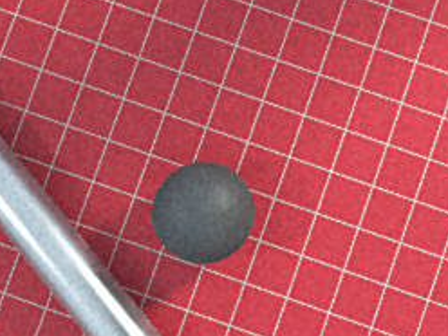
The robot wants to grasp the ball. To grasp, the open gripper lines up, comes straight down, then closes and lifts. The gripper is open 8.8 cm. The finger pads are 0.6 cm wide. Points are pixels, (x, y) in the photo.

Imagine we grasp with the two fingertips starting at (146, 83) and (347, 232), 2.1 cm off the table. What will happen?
The fingers miss it, and close on air.
